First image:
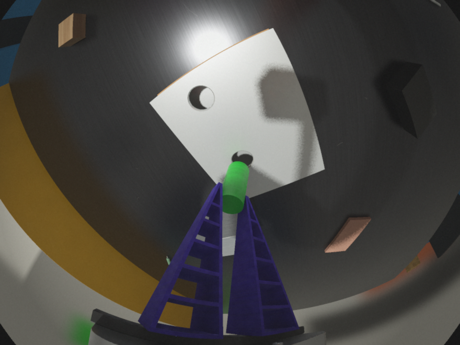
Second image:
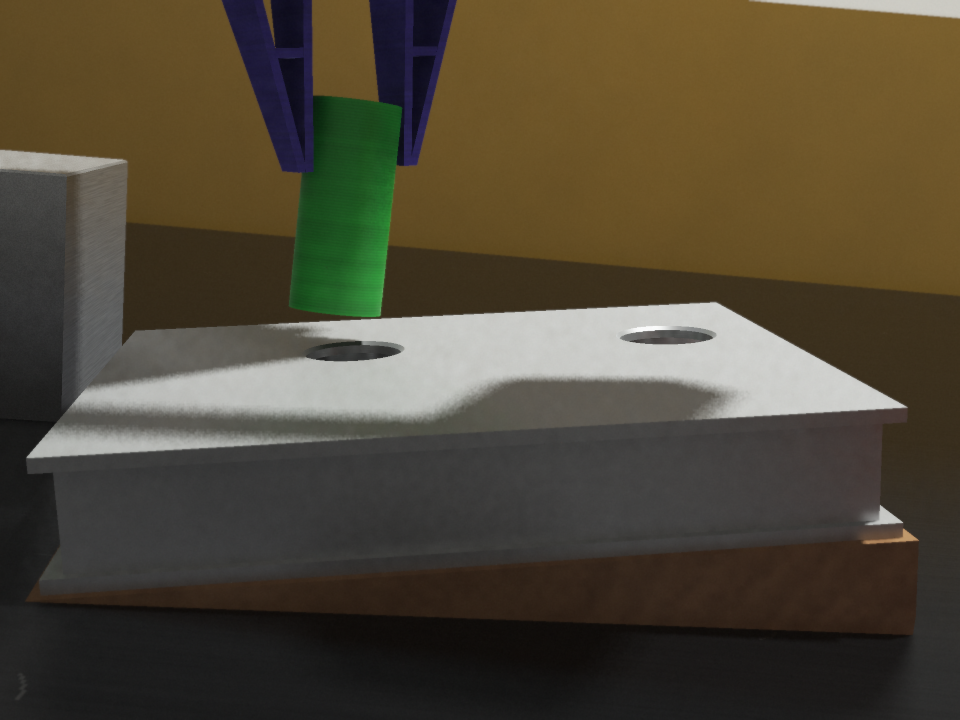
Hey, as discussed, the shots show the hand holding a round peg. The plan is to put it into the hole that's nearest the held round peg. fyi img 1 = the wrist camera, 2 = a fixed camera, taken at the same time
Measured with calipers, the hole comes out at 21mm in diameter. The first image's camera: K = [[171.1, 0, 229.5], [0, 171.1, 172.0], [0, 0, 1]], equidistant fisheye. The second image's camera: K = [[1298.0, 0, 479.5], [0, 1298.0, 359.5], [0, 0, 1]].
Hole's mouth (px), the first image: x=242, y=160
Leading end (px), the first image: x=238, y=170
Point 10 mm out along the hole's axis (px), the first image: x=242, y=166
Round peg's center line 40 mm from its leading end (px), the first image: x=231, y=199
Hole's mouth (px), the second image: x=353, y=350
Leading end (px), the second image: x=334, y=310
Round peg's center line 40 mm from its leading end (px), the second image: x=352, y=131
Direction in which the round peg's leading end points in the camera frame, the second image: [-0.11, 0.99, 0.11]
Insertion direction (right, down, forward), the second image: [0.03, 0.98, 0.20]
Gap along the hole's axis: 8.1 mm
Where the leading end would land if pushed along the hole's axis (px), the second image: x=336, y=346
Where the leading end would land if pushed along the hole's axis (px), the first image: x=238, y=165

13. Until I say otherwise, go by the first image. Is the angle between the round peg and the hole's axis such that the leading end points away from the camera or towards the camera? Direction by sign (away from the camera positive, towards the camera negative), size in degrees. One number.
6

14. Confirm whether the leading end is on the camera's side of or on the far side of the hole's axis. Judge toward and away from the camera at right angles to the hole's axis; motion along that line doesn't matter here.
Far side

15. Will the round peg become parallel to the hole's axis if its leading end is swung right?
No

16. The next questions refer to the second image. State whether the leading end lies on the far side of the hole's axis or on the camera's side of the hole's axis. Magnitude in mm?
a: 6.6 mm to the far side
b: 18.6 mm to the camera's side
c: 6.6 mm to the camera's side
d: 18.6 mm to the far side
a

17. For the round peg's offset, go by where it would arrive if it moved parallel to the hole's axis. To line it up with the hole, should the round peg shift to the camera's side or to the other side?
the camera's side
